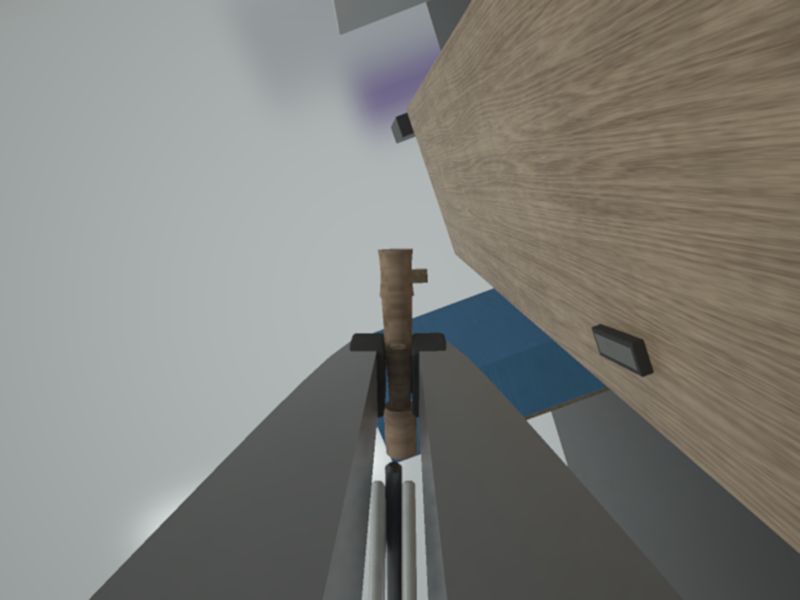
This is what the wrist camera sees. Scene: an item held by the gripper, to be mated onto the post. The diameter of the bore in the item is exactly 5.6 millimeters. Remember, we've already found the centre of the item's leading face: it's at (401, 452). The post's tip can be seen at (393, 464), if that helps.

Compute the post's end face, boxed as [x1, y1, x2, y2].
[388, 461, 398, 467]

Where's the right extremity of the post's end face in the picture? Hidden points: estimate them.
(398, 464)

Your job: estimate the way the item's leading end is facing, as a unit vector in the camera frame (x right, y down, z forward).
[0.03, 0.99, 0.16]

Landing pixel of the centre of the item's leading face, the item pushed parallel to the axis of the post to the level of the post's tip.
(401, 459)

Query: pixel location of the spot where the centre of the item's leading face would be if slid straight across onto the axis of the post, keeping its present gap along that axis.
(393, 456)

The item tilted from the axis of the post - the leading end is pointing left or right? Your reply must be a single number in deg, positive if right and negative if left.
1

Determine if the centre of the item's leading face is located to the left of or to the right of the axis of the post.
Right

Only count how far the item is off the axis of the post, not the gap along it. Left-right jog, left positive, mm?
3 mm

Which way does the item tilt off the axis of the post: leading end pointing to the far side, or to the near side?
Near side

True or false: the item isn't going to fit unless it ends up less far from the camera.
True

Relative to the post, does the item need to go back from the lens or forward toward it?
Forward toward the lens, 2 mm.
